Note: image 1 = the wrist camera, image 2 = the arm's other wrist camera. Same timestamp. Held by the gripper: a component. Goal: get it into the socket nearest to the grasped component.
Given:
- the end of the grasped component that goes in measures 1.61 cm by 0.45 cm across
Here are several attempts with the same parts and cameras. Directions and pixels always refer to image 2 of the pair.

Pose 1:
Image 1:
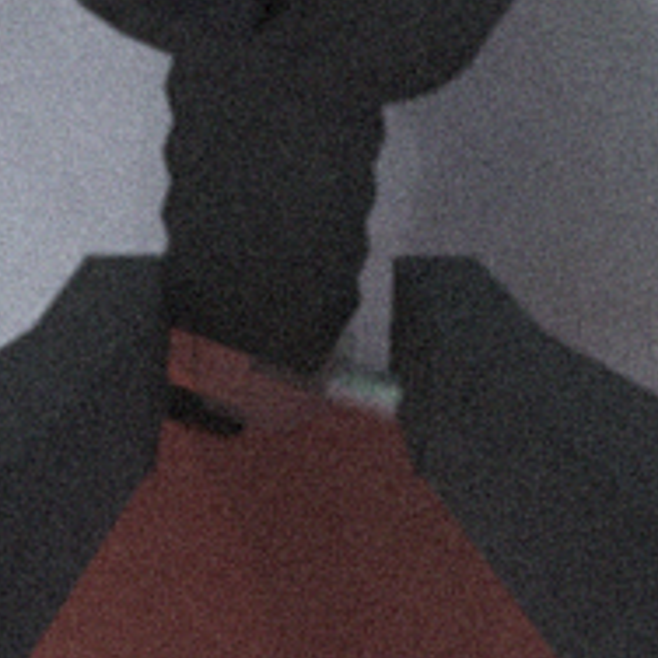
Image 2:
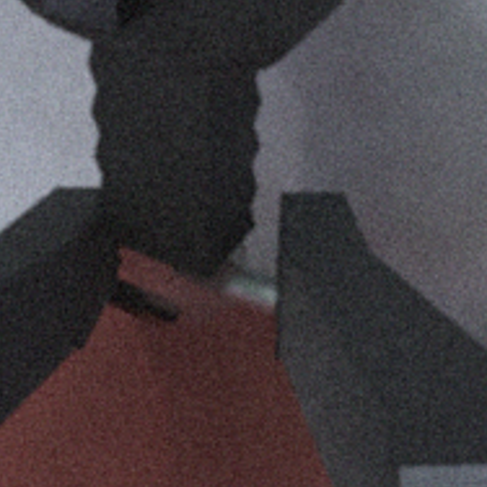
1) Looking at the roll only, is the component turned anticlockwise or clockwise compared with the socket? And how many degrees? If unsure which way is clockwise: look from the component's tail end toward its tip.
3.0 deg anticlockwise
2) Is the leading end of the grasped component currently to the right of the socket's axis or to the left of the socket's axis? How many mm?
7.5 mm right
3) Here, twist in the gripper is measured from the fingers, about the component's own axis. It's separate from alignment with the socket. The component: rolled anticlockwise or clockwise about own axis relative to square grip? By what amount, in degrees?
25.7 deg clockwise
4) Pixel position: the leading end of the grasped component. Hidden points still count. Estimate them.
(180, 307)
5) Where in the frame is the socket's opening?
(134, 299)
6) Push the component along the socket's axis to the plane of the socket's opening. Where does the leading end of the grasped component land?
(181, 321)

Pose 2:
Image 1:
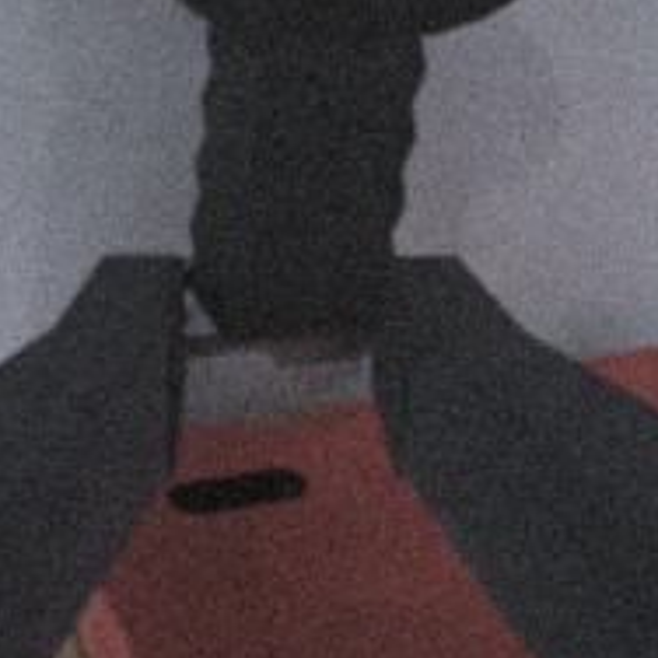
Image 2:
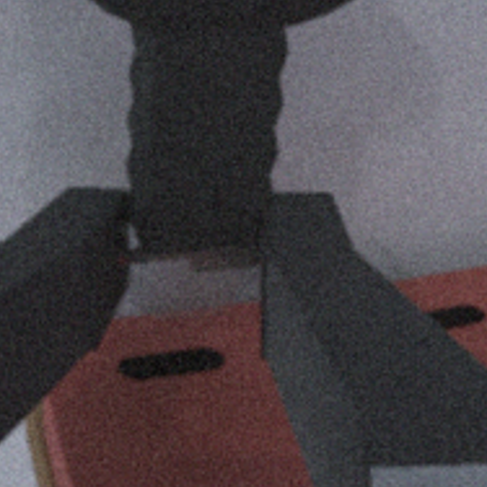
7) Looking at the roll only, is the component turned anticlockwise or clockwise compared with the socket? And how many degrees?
0.8 deg clockwise
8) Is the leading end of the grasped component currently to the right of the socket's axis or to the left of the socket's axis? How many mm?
2.4 mm right
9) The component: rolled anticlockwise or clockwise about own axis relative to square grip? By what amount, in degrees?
21.7 deg anticlockwise
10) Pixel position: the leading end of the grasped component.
(189, 312)
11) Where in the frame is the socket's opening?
(172, 363)
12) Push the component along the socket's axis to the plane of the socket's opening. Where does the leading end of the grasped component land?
(186, 360)

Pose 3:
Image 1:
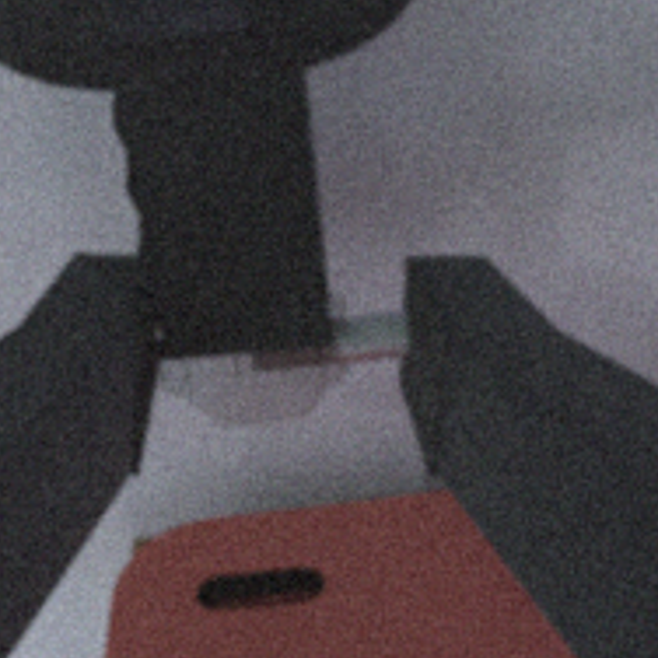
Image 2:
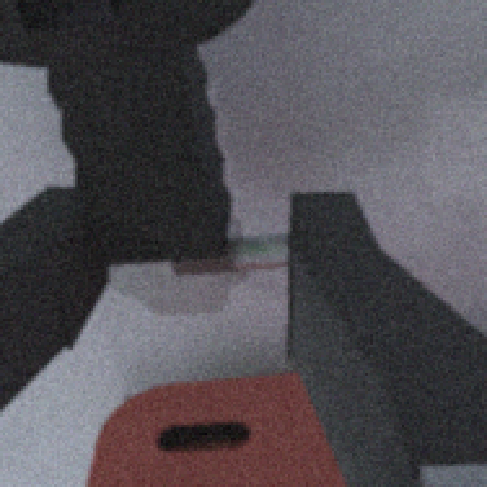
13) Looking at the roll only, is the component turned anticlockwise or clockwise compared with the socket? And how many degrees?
0.0 deg
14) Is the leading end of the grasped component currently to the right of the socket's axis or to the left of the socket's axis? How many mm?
4.6 mm right
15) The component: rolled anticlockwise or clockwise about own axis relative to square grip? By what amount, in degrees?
0.0 deg
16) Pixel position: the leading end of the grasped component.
(187, 307)
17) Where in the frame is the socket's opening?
(203, 437)
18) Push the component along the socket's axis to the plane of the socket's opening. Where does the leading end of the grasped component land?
(228, 436)

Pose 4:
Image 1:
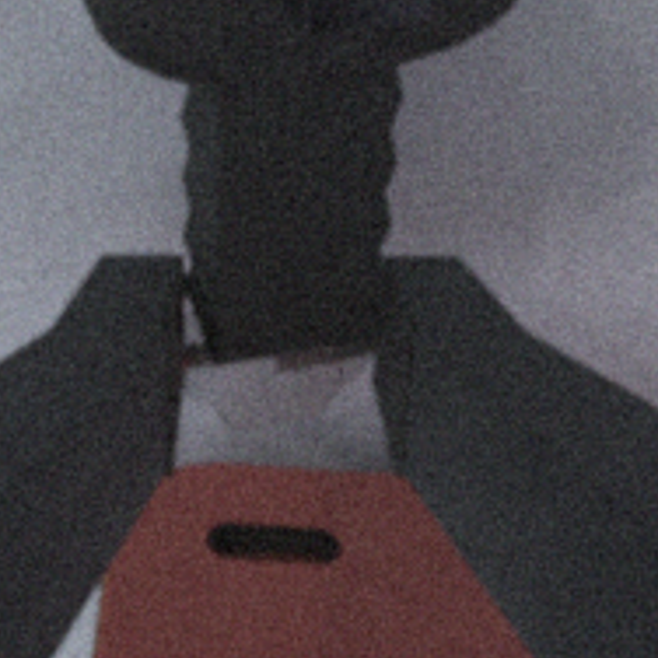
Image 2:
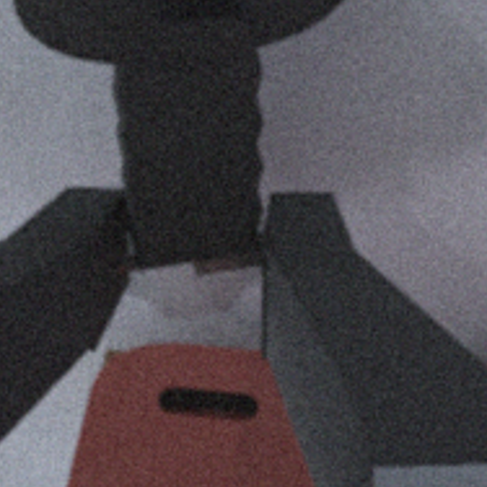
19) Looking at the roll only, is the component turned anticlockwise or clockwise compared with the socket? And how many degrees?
16.3 deg anticlockwise
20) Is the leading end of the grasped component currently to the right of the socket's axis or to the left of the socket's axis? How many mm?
2.9 mm left
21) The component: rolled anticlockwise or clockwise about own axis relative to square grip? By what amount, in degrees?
16.3 deg anticlockwise
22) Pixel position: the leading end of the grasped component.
(197, 308)
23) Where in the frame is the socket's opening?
(208, 403)
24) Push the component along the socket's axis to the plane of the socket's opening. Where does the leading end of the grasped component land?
(191, 401)
